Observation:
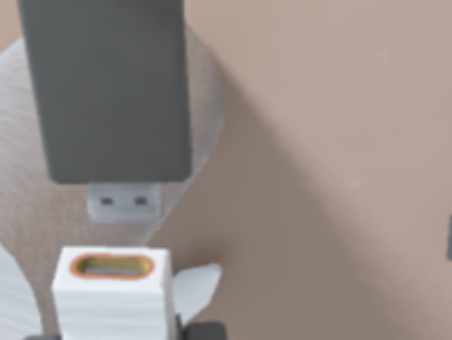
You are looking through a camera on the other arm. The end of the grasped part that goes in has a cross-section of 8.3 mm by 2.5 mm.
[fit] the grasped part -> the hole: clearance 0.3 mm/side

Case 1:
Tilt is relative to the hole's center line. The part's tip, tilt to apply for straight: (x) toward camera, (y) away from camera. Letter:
x

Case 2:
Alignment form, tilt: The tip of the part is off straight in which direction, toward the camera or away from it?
The tip is off straight by 2° away from the camera.

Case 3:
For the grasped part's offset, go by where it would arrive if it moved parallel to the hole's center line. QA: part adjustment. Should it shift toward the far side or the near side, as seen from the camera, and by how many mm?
Far side, 3.3 mm

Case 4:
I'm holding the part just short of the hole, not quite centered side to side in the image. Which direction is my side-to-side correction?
Leftward.
